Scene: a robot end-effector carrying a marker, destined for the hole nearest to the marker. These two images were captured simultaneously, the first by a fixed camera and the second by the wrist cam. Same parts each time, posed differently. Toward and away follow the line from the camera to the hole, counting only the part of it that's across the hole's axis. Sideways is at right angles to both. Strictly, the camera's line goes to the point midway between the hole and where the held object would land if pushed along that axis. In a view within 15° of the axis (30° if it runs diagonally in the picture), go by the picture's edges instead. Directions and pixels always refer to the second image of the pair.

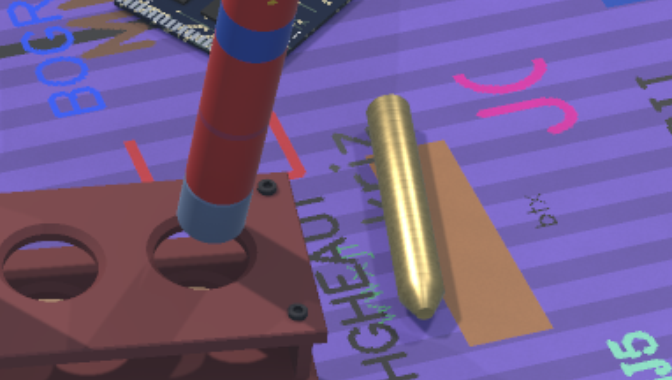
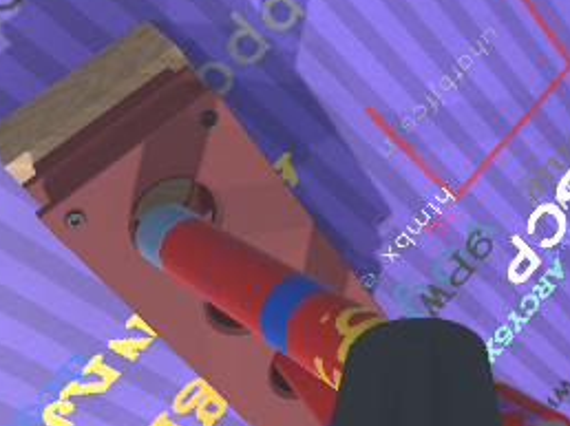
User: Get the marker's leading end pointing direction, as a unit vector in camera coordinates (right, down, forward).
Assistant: [-0.67, -0.15, 0.72]

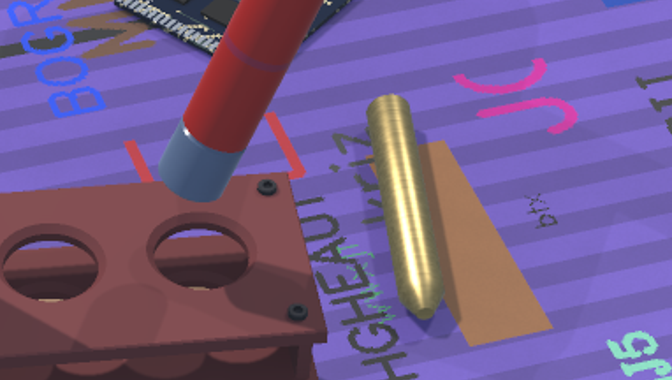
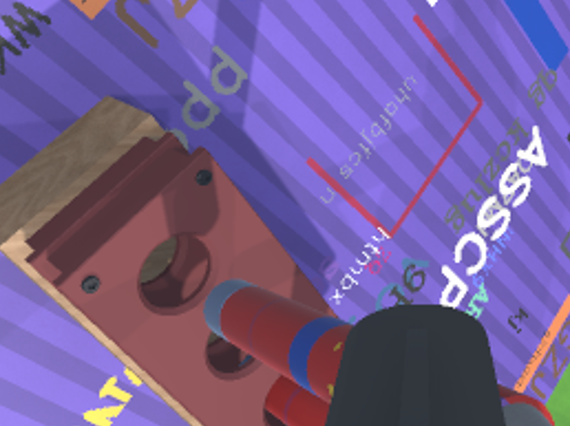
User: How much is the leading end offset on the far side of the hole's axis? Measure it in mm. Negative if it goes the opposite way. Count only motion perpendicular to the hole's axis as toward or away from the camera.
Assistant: 4
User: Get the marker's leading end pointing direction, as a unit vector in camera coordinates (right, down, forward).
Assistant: [-0.54, 0.03, 0.84]

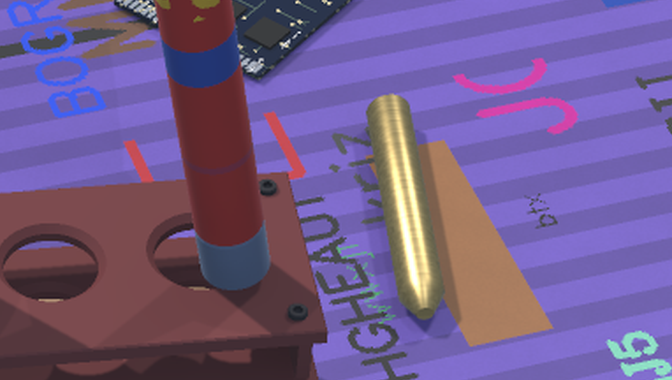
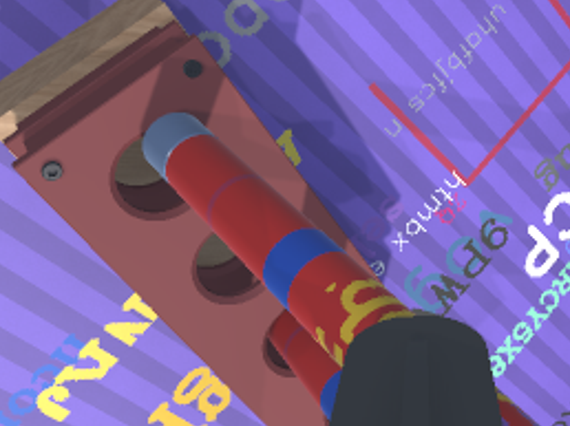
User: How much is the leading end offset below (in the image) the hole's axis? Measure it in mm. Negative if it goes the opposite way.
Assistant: -9
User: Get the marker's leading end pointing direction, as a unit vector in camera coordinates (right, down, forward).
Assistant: [-0.64, -0.36, 0.68]

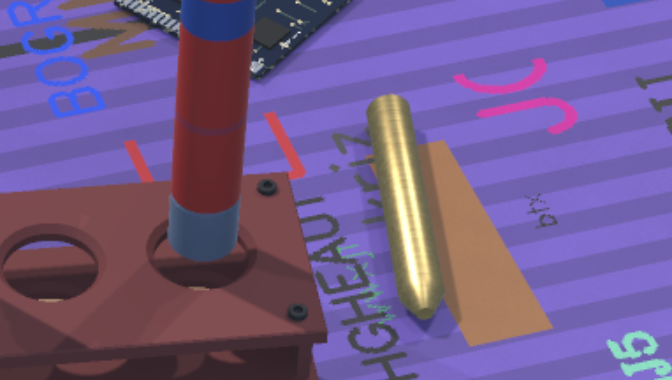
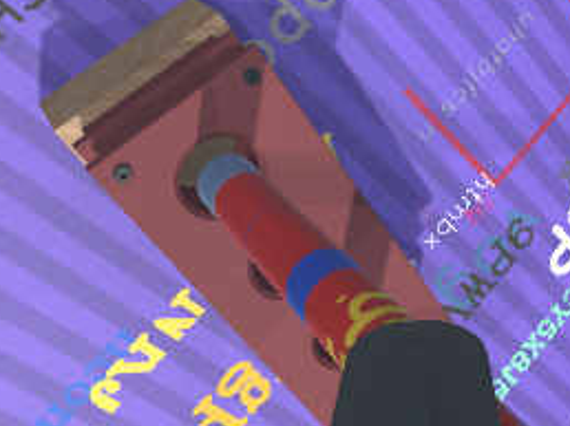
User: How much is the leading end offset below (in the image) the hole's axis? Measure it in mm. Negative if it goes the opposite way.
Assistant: 0
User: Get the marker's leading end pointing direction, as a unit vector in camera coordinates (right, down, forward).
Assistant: [-0.54, -0.26, 0.80]
